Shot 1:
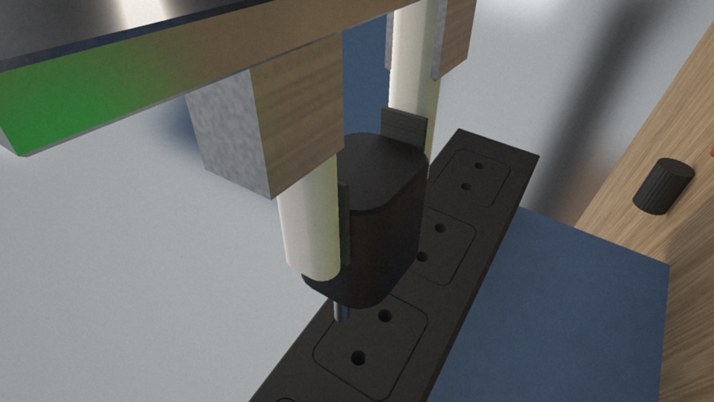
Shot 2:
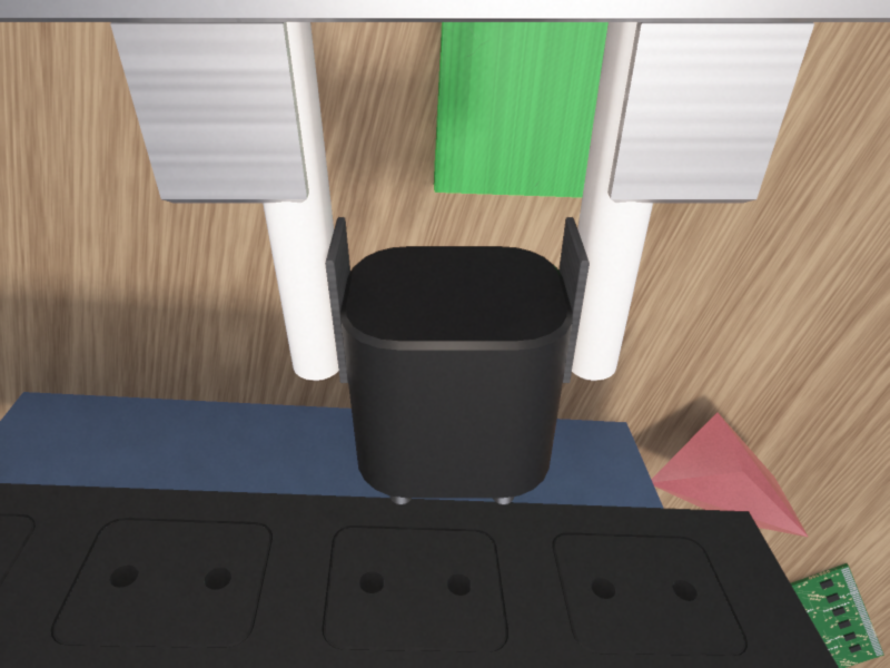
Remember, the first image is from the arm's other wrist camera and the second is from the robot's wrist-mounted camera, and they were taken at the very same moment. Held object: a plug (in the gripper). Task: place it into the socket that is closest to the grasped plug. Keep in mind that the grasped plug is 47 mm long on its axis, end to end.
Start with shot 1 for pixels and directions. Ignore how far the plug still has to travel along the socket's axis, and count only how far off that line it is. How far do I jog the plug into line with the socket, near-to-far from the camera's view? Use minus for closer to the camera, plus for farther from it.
+2.3 mm

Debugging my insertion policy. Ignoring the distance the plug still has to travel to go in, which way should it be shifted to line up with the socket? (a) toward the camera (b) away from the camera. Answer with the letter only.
b

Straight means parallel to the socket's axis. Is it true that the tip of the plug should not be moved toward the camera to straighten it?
Yes

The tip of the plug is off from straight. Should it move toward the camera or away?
away

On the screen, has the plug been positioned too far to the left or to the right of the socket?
It has been positioned too far to the left.

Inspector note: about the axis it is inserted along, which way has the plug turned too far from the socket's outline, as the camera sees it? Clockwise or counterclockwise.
clockwise

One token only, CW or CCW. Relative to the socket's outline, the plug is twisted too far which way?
CW

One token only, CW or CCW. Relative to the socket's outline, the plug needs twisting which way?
CCW
